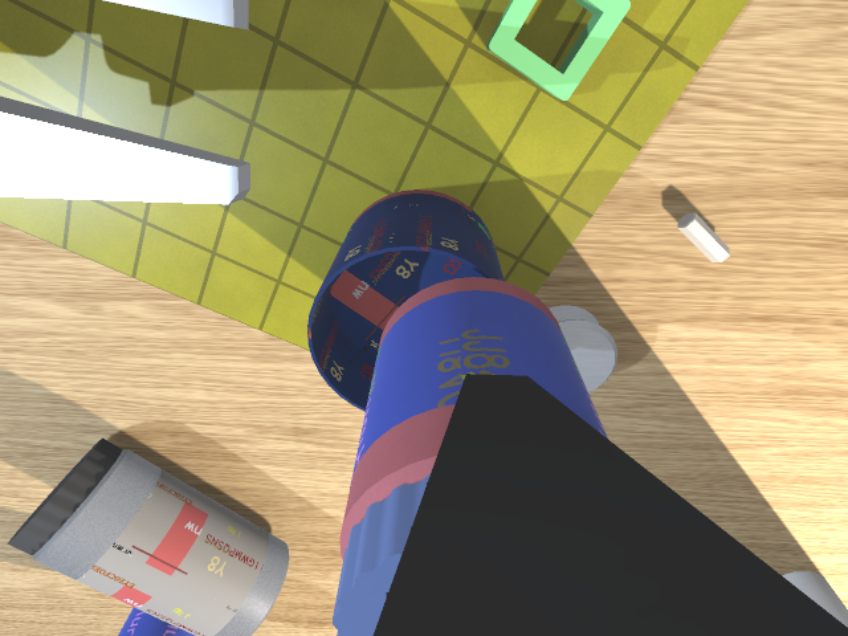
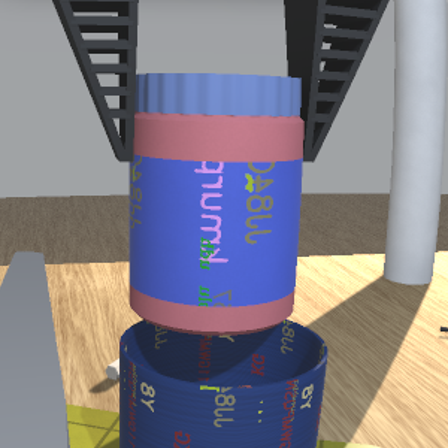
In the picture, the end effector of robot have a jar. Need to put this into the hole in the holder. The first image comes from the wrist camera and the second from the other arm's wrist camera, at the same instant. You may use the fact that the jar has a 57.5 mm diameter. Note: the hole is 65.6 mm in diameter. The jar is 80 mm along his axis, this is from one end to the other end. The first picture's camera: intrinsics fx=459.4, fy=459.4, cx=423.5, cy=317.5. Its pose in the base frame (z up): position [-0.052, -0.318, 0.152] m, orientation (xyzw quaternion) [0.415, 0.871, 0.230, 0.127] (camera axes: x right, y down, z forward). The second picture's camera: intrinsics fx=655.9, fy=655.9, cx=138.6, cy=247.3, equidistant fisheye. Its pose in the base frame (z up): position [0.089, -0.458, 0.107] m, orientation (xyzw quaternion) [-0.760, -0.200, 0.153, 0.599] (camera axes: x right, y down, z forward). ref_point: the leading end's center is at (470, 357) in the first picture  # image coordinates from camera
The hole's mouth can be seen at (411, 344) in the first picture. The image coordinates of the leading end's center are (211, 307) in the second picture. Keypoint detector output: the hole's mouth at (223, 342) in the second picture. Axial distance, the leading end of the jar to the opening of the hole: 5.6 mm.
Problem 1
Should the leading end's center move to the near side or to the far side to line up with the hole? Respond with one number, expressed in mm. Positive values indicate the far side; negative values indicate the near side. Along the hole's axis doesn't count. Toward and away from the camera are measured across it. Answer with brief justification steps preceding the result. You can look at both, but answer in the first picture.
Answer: The first picture: leading end at (470, 357), hole at (411, 344)
The second picture: leading end at (211, 307), hole at (223, 342)
Let g be the gap along the axis, d the offset away from the first picture's camera, and s the offset to the right in the first picture
s ≈ 18.7 mm
In the first picture it looks 2.2 mm out along the axis: 0.56 g + 0.82 d - 0.09 s = 2.2
In the second picture it looks 11.9 mm out along the axis: 0.93 g + 0.12 d + 0.35 s = 11.9
Solving: g = 5.6 mm, d = 0.9 mm
Answer: -0.9
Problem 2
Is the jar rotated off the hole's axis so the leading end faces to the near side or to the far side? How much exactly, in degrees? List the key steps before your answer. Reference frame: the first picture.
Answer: Leading end at (470, 357)
10 mm back along its center line: (472, 376)
If it were straight, that would be at (472, 376)
The difference has a component of 0.0 px to the near side
At about 2.7 px/mm, that's 0.0 / 2.7 = 0.0 mm
Its rear end leans asin(0.0 / 10) = 0° that way
Answer: 0°
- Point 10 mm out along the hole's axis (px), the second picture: (225, 313)
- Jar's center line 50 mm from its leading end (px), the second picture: (216, 164)
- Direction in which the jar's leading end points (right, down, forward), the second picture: [-0.01, 0.97, 0.24]
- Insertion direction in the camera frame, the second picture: [-0.01, 0.97, 0.24]
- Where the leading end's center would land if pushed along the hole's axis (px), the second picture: (210, 323)
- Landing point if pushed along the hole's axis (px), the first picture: (469, 347)
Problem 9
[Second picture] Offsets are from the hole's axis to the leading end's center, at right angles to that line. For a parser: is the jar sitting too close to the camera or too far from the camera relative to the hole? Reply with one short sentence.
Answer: It is too far from the camera.
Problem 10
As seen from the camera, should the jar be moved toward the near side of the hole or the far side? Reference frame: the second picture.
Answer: near
